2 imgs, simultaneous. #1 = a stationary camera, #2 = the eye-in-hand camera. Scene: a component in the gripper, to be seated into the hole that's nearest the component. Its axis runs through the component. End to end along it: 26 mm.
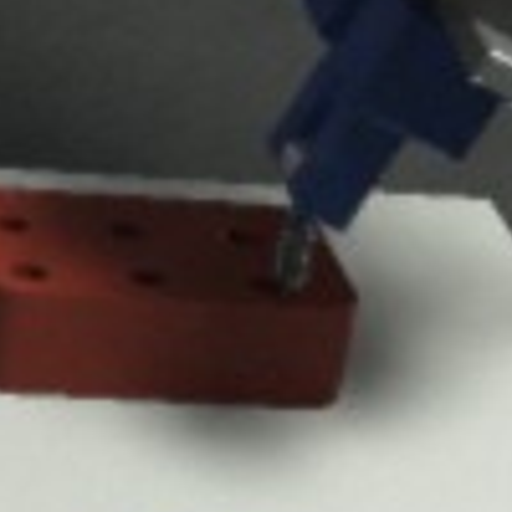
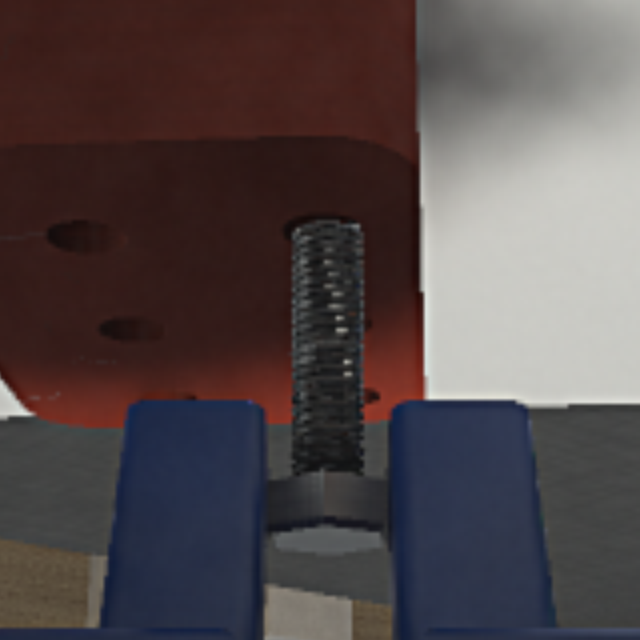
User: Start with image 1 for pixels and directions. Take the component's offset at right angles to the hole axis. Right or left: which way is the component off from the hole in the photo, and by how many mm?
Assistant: Right, 4.0 mm
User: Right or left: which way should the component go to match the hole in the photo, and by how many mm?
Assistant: Left, 4.0 mm
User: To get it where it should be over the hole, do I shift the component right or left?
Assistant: left
